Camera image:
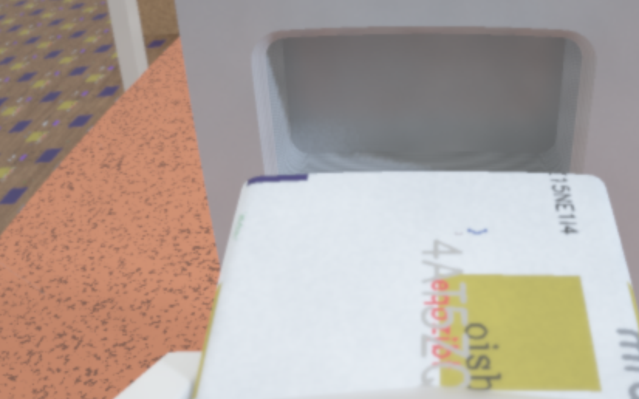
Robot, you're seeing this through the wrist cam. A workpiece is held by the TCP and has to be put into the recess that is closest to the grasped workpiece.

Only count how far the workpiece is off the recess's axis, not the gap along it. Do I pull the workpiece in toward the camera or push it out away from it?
Pull it in toward the camera, 9 mm.
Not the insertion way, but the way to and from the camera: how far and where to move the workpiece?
9 mm closer to the camera
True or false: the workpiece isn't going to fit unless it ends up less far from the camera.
True
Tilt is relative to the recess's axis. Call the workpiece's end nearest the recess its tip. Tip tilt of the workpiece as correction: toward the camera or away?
As correction, the tip should be tilted 7° away from the camera.
